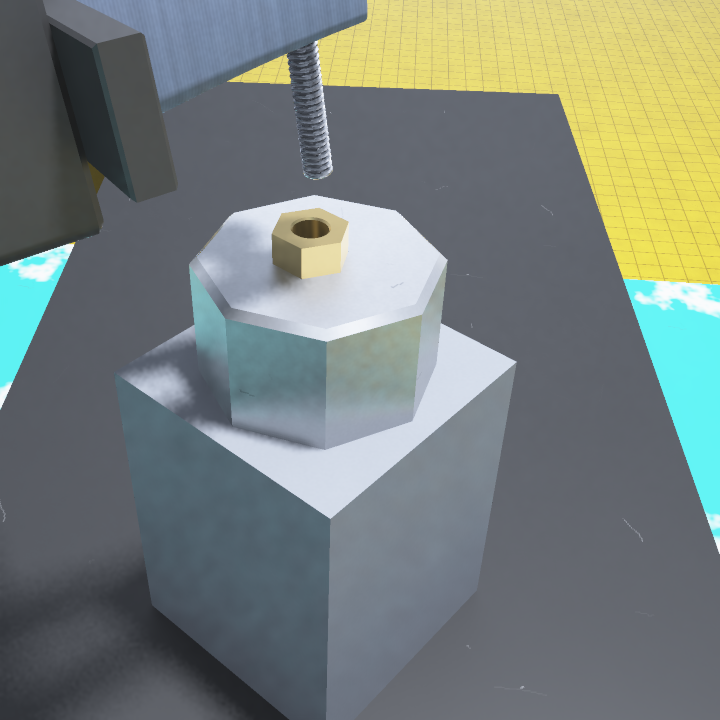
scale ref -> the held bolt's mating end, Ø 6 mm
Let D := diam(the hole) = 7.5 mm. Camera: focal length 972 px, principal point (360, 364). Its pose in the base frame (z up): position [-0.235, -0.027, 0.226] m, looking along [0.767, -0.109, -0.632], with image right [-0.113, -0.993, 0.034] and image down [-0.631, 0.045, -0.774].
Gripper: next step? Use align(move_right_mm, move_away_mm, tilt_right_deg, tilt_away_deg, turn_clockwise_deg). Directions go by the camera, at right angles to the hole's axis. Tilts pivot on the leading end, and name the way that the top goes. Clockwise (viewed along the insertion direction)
align(-1.4, -0.8, 7, 4, 0)
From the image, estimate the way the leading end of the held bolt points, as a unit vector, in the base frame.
[0.06, -0.12, -0.99]
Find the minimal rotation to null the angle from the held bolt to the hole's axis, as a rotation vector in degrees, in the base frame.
[7, 3, 0]
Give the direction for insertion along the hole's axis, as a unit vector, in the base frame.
[0.00, 0.00, -1.00]
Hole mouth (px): (310, 227)
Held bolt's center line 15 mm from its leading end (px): (309, 102)
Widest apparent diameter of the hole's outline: 37 px
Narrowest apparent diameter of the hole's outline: 19 px
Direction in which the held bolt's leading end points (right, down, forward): [0.08, 0.72, 0.69]
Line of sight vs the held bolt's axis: 58 deg
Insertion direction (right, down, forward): [-0.03, 0.77, 0.63]
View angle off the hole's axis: 59 deg
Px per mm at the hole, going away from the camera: 2.6
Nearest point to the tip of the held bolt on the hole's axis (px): (310, 173)
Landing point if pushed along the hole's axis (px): (317, 225)
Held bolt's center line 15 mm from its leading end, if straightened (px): (318, 99)
